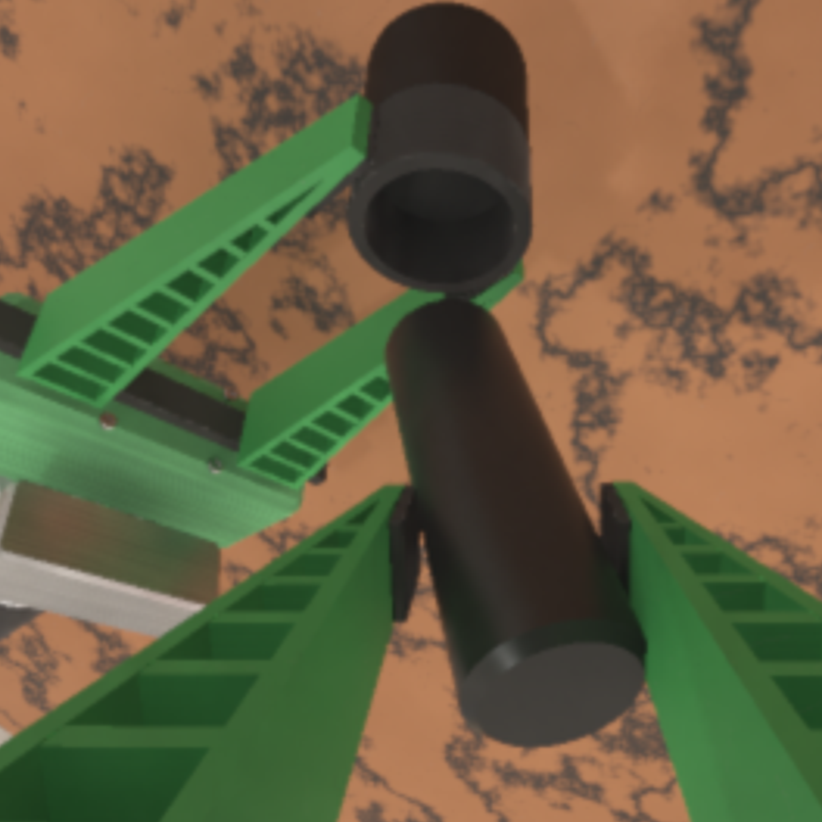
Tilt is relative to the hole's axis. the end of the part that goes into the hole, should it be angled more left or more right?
right

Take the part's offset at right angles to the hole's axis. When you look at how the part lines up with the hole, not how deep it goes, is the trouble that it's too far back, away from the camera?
Yes

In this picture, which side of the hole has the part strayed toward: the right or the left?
It has strayed toward the right.

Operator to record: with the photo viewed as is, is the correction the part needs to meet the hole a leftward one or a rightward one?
Leftward

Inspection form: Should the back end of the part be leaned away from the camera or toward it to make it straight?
The back end should be leaned 21° away from the camera.

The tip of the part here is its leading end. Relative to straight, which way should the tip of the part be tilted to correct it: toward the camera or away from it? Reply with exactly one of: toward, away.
toward
